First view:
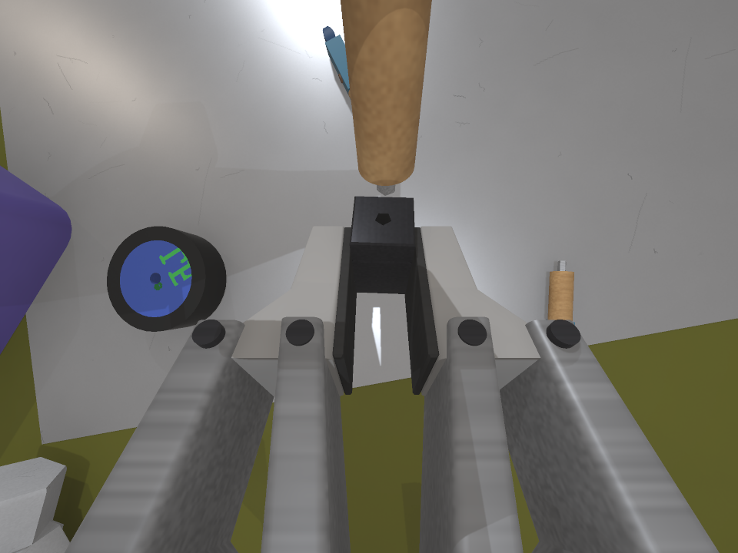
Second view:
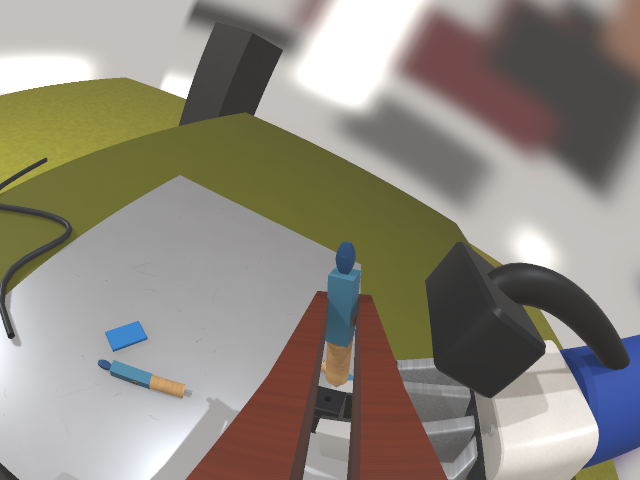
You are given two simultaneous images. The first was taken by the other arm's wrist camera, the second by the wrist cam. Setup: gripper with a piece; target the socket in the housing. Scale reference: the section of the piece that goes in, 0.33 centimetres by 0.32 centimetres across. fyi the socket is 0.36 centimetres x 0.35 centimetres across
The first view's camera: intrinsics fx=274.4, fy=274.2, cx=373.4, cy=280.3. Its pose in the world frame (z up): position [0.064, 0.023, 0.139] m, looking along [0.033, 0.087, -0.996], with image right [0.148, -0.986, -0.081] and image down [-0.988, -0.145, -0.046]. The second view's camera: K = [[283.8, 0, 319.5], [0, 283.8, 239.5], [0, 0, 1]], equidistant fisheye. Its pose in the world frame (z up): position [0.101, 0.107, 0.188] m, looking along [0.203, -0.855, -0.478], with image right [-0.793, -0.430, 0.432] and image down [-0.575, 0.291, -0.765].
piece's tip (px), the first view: (386, 190)
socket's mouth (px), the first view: (383, 218)
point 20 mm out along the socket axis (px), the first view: (386, 132)
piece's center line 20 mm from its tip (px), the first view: (386, 58)
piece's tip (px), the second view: (336, 385)
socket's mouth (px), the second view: (328, 399)
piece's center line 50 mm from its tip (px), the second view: (343, 288)
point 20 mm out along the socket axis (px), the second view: (330, 370)
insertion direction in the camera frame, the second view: [-0.03, 0.94, 0.34]
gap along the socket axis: 10.9 mm
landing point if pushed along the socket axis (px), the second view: (334, 400)
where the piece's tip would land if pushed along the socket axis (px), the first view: (384, 229)

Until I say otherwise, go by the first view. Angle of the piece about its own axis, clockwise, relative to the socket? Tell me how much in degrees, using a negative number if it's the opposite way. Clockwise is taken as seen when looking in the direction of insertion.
6.3

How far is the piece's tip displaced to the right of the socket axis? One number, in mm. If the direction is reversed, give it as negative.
0.4

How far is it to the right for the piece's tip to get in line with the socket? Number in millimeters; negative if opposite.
-0.4

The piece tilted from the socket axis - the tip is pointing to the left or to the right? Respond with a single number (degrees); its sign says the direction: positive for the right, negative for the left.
2.0

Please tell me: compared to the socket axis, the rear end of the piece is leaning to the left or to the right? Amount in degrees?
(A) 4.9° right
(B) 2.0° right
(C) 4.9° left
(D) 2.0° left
D

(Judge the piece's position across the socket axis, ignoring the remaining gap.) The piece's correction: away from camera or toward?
Away from the camera.

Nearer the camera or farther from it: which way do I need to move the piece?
Farther from it.

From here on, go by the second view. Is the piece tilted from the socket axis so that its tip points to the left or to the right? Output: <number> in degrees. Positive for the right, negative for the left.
0.5

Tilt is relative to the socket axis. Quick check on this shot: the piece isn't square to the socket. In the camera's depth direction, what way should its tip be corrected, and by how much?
Toward the camera, 1.9°

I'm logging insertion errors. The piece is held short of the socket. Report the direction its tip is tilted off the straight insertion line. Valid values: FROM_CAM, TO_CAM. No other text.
FROM_CAM

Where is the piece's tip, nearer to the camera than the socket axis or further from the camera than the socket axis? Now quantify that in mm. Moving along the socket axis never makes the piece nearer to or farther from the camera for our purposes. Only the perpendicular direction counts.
nearer, 0.3 mm

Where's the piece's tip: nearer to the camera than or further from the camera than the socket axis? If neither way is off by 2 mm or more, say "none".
none
